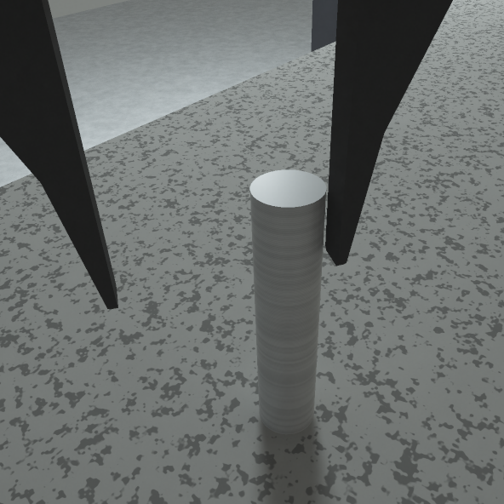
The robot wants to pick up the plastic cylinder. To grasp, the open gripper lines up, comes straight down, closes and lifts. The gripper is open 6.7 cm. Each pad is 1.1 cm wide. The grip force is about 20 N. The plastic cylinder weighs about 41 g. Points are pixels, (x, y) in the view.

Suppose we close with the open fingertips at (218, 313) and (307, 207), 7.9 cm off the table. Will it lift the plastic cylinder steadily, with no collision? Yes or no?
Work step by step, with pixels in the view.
Way in: clear.
The fingers overlap it by 2.9 cm from their tips.
Width at the pads: 2.2 cm
Once gripped, the pads press on it about 15° from head-on.
Weight: about 41 g
Center of mass: (287, 317), 0.8 cm horizontally from the middle of where it's gripped
The pads can hold that.
Answer: Yes
